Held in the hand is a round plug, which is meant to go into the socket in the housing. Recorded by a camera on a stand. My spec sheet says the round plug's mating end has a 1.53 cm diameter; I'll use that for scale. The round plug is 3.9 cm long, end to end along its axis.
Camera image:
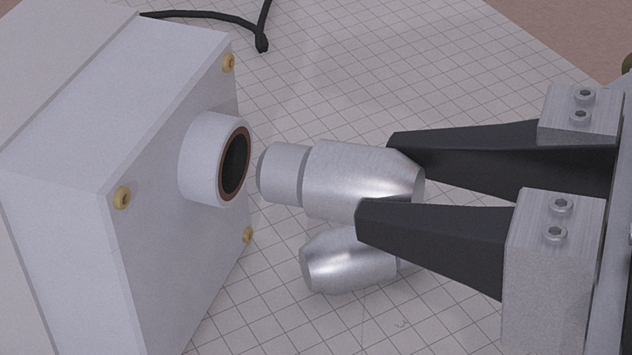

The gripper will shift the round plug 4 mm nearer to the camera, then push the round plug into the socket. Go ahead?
Not yet. That move goes the wrong way. Tilt the round plug's back end 3.9° toward the bottom of the picture and 3.4° further from the camera, pivoting on its tip. Move the round plug 4 mm further from the camera. Then push it straight in.

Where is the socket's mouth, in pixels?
(234, 163)

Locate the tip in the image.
(264, 170)

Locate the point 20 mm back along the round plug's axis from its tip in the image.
(340, 182)

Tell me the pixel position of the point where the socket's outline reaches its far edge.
(245, 166)

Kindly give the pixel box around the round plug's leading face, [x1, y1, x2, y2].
[255, 149, 273, 191]

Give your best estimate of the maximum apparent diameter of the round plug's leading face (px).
43

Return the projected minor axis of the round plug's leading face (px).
17

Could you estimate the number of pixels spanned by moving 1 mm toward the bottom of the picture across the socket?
3.9

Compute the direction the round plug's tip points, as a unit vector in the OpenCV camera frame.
[-0.93, -0.15, 0.33]

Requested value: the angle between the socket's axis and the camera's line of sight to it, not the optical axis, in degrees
68.4

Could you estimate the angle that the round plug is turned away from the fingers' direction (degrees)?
0.0

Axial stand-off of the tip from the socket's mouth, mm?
10 mm

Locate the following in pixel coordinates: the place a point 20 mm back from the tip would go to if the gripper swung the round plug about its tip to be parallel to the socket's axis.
(340, 188)

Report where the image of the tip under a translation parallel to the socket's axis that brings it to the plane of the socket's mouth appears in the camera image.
(228, 161)
